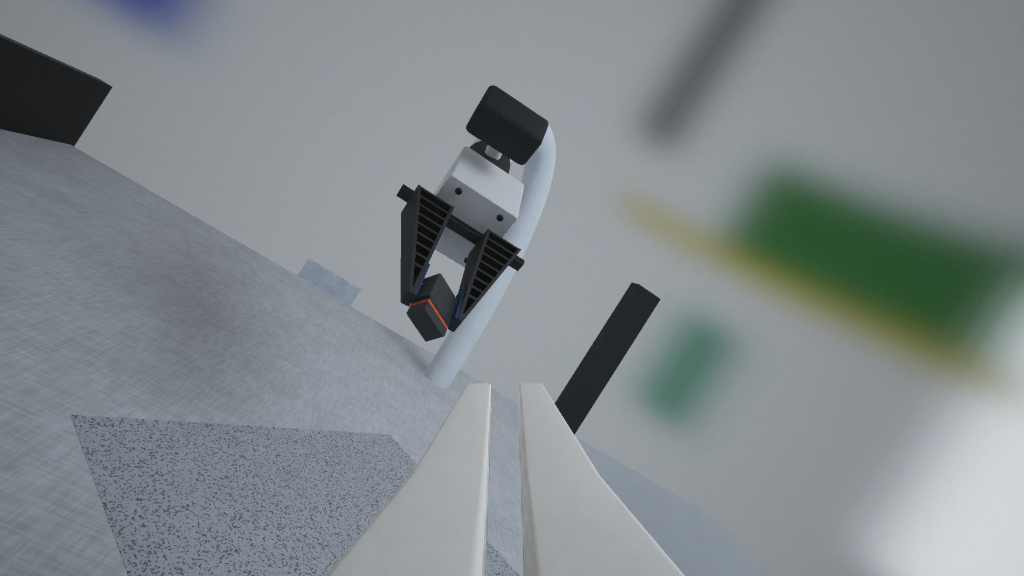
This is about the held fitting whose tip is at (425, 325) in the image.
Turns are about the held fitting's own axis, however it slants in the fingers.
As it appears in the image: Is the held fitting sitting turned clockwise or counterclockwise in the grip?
Clockwise
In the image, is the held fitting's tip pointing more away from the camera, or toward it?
Toward
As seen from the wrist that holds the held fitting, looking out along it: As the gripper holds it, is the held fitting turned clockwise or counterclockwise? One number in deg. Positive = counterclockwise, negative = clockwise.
30.4
